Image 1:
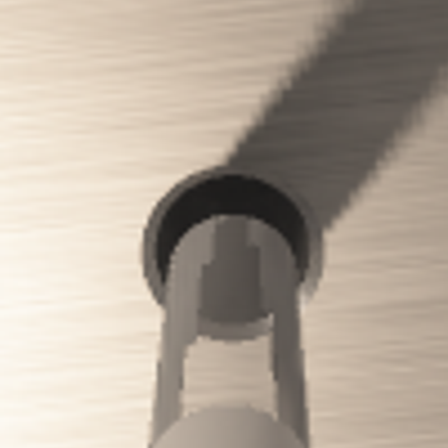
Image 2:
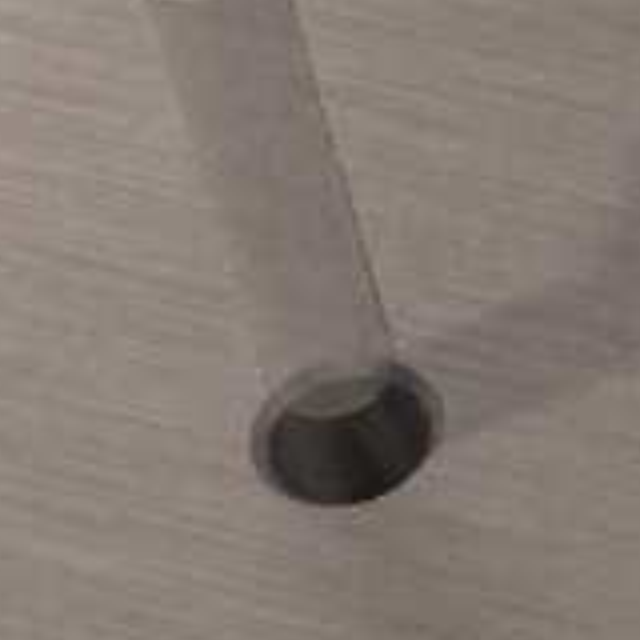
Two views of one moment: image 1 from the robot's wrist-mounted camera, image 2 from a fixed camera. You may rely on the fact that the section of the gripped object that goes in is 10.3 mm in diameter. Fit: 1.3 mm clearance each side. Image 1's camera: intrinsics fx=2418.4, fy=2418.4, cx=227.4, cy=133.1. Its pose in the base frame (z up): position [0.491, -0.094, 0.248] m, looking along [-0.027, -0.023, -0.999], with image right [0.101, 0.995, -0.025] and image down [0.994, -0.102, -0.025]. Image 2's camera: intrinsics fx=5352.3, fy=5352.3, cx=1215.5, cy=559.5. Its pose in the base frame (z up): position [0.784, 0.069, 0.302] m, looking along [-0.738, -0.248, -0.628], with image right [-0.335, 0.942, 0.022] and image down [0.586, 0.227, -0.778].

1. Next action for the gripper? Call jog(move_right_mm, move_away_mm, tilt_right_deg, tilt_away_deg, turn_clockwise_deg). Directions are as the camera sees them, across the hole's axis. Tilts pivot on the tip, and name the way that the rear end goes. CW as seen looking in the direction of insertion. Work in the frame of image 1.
jog(0.0, 0.3, 0, 0, 0)
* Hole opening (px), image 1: (232, 254)
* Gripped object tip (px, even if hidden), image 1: (232, 274)
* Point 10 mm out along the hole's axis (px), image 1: (233, 288)
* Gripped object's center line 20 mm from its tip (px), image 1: (231, 351)
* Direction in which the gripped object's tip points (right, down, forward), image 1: [0.01, -0.22, 0.98]
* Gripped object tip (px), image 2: (331, 370)
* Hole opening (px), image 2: (346, 431)
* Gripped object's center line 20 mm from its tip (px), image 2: (277, 196)
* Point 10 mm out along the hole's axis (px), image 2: (321, 348)
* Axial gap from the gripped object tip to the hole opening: 7 mm
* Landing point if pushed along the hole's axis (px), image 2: (348, 428)
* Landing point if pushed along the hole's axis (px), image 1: (232, 250)

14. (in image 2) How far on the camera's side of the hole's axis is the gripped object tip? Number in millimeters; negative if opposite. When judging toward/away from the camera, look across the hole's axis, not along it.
0
